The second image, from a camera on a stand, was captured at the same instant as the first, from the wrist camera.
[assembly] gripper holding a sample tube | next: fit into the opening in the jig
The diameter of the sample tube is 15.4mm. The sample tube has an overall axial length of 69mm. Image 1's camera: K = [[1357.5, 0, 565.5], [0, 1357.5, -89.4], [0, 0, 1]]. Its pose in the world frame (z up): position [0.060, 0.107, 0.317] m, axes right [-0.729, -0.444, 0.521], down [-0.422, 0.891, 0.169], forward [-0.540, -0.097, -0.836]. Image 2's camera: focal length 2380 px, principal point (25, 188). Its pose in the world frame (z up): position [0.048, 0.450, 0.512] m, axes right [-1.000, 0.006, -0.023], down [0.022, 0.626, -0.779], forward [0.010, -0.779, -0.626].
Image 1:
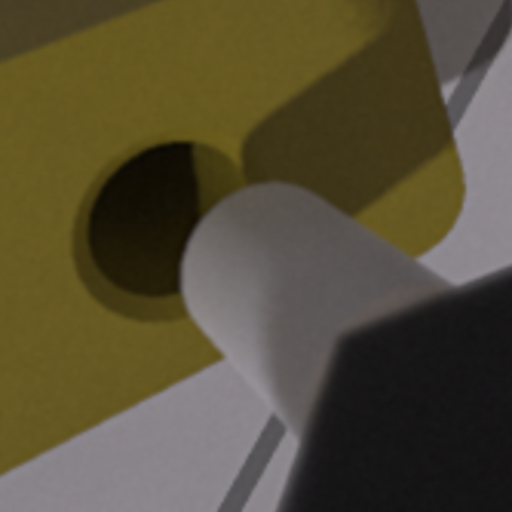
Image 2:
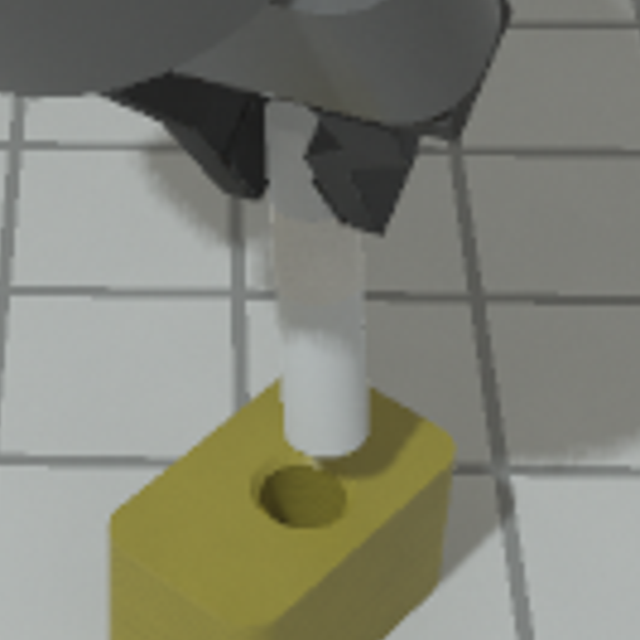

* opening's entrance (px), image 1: (176, 226)
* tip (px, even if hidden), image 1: (262, 262)
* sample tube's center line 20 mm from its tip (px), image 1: (338, 328)
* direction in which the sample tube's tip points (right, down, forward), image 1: [-0.50, -0.04, 0.87]
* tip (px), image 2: (326, 433)
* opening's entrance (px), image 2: (303, 489)
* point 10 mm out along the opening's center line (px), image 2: (306, 451)
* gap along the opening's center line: 12 mm
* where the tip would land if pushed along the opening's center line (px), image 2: (323, 480)
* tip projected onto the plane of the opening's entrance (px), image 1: (222, 216)

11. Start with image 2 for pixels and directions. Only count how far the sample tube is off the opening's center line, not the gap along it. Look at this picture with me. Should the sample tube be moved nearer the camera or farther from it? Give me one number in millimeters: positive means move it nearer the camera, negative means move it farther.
+3 mm

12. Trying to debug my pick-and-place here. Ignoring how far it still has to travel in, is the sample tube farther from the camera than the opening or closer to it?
Farther

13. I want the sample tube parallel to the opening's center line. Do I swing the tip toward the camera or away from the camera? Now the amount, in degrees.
away, 5°

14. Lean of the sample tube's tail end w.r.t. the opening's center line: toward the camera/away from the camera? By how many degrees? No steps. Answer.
away, 5°

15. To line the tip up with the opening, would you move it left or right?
left
